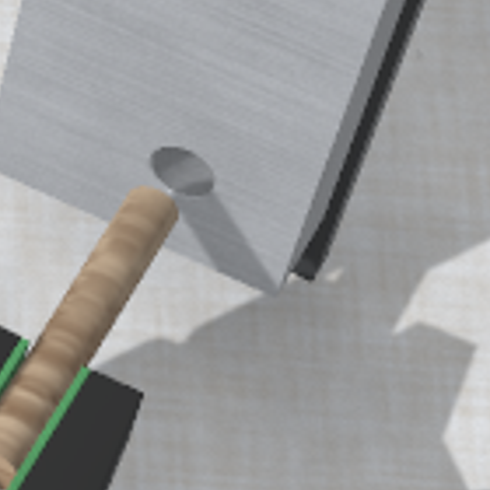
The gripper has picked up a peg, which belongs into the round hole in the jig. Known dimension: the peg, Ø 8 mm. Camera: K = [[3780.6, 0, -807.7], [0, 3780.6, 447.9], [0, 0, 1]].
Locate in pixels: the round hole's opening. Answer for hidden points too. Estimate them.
(182, 173)

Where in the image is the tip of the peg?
(153, 206)

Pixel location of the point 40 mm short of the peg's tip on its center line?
(33, 399)

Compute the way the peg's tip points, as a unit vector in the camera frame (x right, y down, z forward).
[0.54, -0.70, 0.47]

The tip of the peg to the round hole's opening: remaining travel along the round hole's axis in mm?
8.0 mm

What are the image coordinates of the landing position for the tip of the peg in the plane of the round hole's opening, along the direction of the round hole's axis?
(176, 169)

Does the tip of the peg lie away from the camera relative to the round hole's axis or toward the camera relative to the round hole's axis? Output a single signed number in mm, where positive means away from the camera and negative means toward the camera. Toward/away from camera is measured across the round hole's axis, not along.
0.0

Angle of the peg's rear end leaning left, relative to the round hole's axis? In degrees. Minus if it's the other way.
0

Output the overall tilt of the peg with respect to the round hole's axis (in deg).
0 deg

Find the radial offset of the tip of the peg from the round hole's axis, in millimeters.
1.0 mm
